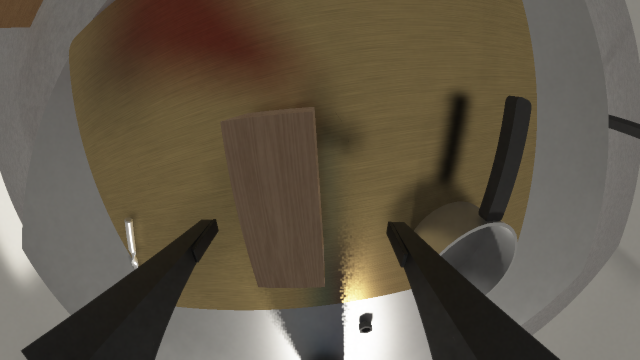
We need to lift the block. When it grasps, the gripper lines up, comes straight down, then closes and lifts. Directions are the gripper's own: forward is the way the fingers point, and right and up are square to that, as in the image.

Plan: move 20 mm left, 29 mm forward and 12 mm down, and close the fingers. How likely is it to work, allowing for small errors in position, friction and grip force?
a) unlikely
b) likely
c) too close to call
a

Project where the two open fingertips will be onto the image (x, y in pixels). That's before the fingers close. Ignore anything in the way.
(211, 216) and (345, 219)

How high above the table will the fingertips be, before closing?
62 mm

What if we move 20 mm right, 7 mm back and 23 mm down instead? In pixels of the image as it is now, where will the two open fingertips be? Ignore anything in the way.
(253, 264) and (415, 262)

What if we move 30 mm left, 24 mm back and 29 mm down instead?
(172, 282) and (333, 297)

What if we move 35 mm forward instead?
(236, 199) and (373, 200)

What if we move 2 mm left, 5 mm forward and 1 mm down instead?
(217, 222) and (380, 225)

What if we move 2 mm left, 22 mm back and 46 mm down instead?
(221, 304) and (379, 309)

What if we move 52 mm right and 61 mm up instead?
(306, 112) and (484, 124)
